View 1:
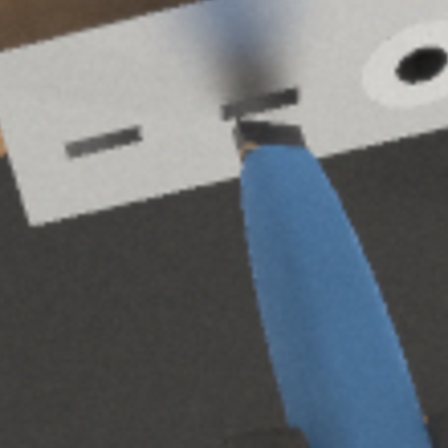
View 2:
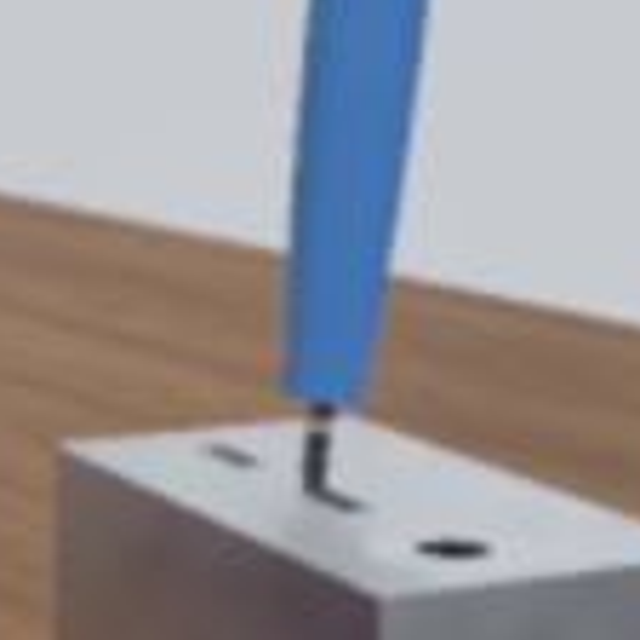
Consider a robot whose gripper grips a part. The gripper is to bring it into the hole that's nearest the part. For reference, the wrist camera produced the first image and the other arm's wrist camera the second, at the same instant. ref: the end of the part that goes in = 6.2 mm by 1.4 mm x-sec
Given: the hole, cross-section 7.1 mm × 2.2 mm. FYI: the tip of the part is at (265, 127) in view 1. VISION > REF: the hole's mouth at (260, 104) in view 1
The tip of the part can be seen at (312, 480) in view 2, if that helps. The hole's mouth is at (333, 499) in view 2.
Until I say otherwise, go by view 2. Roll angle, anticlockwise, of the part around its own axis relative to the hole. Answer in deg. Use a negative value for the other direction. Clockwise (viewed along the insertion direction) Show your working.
Across its tip, its midline runs from (301, 478) to (323, 481)
Matched to the hole, that would run from (303, 479) to (321, 480)
So it's rolled about 27° clockwise
Answer: -27

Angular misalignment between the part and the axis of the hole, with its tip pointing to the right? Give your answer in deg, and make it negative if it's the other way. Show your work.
Tip at (312, 480)
30 mm back along its center line: (367, 5)
If it were straight, that would be at (319, 2)
The difference has a component of 48.1 px to the right
At about 16.06 px/mm, that's 48.1 / 16.06 = 3.0 mm
Its tail end leans asin(3.0 / 30) = 6° that way, so its tip points to the left
Answer: -6

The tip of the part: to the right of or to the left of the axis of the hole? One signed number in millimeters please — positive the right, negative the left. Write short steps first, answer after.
Tip at (312, 480), hole at (333, 499)
Gap along the axis ≈ 1.4 mm
Pushed straight in, it lands at (312, 501)
Its miss has a component of 21.3 px to the left
Scale that way ≈ 15.62 px/mm
Offset = 21.3 / 15.62 = 1.4 mm
Answer: -1.4

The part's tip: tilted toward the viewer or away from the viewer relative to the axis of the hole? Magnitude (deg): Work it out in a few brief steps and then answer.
If it were straight, the part would be seen about 77° from end-on
It's seen about 81° from end-on
Its tail end leans 81 - 77 = 4° away from the viewer, so its tip points toward the viewer
Answer: toward, 4°

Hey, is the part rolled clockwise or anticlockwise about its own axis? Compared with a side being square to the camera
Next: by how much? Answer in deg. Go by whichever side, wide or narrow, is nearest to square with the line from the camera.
Can't tell exactly from this view: probably between 16° clockwise and 12° anticlockwise. A closer look or another angle would help.

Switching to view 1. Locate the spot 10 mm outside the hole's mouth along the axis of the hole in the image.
(283, 187)

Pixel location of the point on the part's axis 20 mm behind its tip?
(313, 283)

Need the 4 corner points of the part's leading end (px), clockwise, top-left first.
(236, 117), (299, 125), (294, 136), (231, 128)

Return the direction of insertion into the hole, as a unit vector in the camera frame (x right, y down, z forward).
[-0.12, -0.86, 0.50]

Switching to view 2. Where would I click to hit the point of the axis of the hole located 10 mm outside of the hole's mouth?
(335, 344)

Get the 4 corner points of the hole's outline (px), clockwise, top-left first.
(291, 489), (321, 486), (376, 509), (345, 512)

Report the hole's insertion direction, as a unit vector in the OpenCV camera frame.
[-0.01, 0.99, 0.16]

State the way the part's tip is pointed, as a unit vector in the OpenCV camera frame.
[-0.11, 0.99, 0.11]

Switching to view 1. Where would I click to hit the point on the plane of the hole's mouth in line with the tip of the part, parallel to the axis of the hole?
(262, 115)

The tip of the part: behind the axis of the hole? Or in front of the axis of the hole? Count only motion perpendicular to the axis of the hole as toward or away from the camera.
behind

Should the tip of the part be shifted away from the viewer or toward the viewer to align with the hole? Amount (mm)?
toward, 1.6 mm
